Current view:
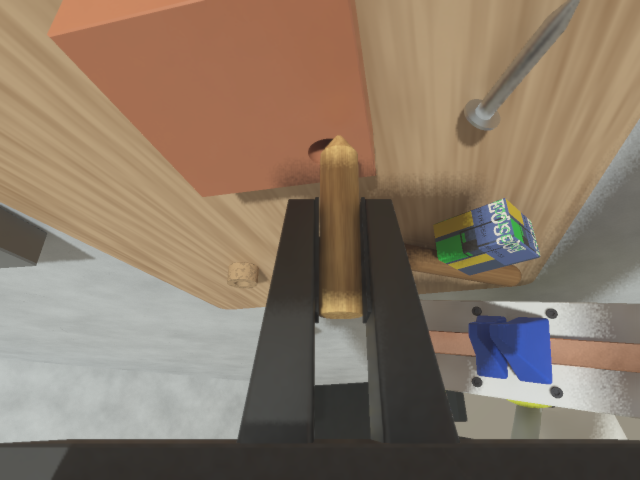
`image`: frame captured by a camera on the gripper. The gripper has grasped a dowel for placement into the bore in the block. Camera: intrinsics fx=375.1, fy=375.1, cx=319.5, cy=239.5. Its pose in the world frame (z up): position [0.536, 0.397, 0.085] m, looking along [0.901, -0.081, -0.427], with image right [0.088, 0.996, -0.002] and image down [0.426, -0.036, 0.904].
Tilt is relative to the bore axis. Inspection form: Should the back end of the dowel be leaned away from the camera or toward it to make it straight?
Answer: The back end should be leaned 4° toward the camera.
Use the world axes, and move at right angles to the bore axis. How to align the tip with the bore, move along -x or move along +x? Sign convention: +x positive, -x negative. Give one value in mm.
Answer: 8.5
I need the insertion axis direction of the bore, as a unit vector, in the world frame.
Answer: [0.00, 0.00, -1.00]
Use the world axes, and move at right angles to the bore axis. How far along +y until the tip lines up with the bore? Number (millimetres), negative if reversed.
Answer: -3.0
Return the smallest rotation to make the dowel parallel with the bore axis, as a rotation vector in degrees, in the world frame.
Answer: [-1, -4, 0]
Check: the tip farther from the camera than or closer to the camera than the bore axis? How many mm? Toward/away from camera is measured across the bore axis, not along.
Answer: 8.6 mm closer
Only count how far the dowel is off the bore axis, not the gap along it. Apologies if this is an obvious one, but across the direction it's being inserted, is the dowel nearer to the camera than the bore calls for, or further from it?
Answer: nearer
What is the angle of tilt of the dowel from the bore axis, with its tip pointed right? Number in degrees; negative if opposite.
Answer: 1
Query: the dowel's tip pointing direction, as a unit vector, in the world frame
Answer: [-0.07, 0.02, -1.00]
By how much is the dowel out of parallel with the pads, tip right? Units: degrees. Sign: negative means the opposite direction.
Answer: 1
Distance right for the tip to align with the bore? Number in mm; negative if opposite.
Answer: -2.6
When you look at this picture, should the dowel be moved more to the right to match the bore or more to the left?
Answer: left
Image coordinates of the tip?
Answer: (338, 137)
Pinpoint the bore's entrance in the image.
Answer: (329, 152)
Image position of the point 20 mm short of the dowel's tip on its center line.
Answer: (339, 208)
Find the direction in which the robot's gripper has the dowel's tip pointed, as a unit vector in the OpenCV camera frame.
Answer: [0.01, -0.93, 0.36]
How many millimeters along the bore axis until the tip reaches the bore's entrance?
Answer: 2.1 mm
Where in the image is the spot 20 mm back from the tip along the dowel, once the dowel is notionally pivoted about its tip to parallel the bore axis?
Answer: (340, 205)
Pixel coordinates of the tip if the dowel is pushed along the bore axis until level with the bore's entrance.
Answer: (338, 131)
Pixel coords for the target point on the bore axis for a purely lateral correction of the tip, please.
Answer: (329, 158)
